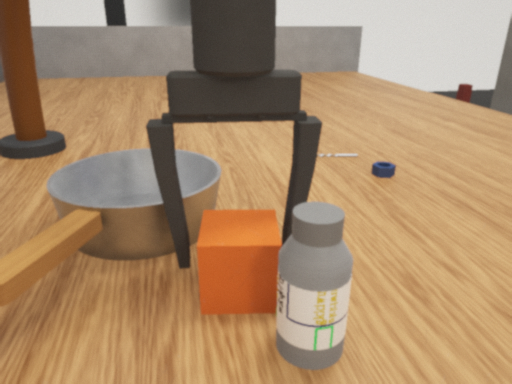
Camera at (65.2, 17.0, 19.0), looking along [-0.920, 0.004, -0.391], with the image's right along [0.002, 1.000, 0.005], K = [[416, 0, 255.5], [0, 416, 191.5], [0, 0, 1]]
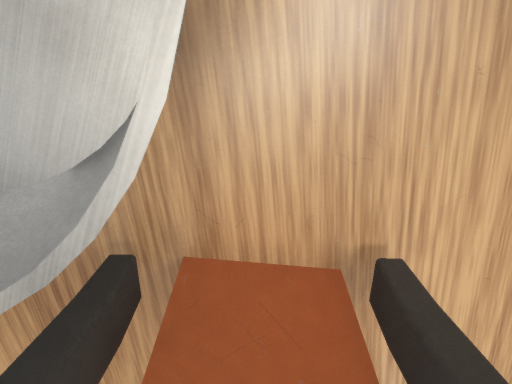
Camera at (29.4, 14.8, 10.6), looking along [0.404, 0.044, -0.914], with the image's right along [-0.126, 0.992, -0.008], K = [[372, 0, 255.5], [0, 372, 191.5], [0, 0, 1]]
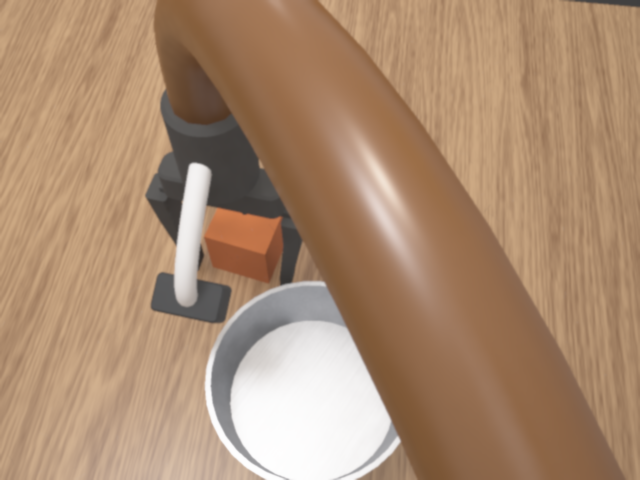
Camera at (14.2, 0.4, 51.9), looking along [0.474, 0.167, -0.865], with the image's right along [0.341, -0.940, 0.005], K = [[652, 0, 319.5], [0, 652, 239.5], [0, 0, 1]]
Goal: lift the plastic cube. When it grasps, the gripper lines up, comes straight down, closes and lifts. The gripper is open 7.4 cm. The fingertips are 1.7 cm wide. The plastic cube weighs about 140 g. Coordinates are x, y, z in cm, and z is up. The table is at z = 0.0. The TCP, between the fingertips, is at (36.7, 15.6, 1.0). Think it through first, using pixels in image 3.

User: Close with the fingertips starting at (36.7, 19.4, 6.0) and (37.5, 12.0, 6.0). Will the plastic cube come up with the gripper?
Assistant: Open fingertips: (193, 229) and (280, 248)
Their height above the table: 6.0 cm
Way in: clear.
Between the pads: nothing. They close 0.6 cm short of it.
Answer: No
